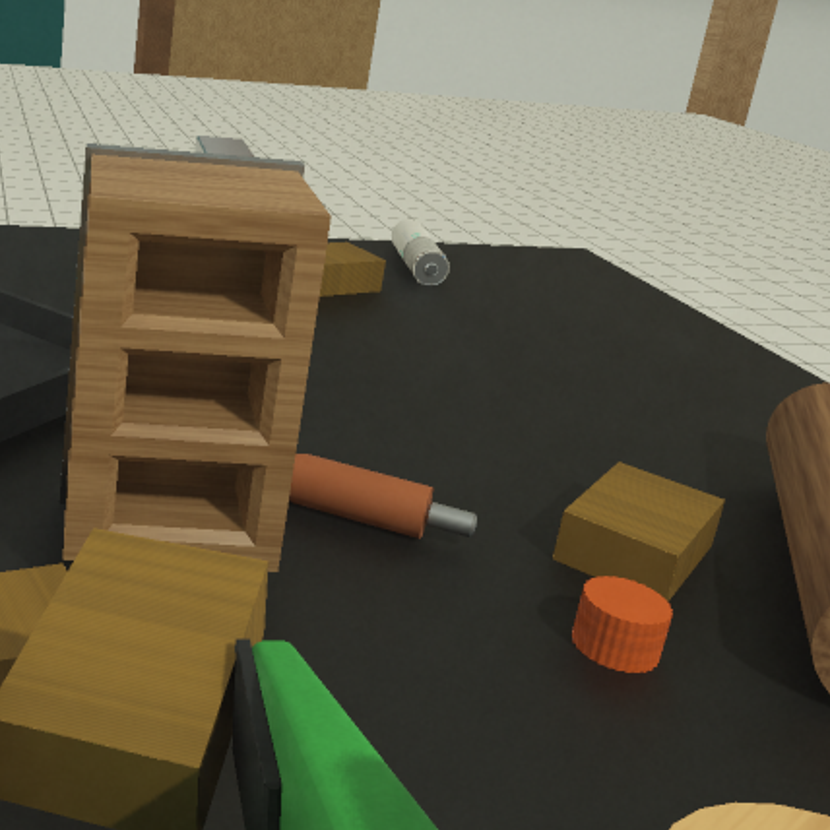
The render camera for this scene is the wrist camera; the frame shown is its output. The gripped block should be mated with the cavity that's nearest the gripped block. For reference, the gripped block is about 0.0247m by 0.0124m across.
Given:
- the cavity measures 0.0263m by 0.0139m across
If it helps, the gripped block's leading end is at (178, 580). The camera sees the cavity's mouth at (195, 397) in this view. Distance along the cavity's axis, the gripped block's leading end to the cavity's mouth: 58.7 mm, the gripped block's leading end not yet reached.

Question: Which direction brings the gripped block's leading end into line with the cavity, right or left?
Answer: Right
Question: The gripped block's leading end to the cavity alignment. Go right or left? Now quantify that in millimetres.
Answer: Right, 7.2 mm
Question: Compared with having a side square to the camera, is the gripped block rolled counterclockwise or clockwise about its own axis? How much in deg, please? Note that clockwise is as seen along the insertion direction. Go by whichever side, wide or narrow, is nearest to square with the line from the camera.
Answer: Counterclockwise, 18°
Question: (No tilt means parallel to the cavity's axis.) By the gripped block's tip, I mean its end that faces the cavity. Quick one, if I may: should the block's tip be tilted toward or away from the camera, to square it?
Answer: Away
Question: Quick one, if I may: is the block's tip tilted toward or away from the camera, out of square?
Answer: Toward
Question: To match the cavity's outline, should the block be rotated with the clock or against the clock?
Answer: with
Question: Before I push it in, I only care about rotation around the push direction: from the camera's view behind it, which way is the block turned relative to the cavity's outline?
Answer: Counterclockwise
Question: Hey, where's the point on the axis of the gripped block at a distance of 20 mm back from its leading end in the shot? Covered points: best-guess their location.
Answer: (134, 680)
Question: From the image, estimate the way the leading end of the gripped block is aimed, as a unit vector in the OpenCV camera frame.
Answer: [0.29, -0.41, 0.87]
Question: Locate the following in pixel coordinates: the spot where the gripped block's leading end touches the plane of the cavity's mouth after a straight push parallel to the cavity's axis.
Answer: (157, 404)
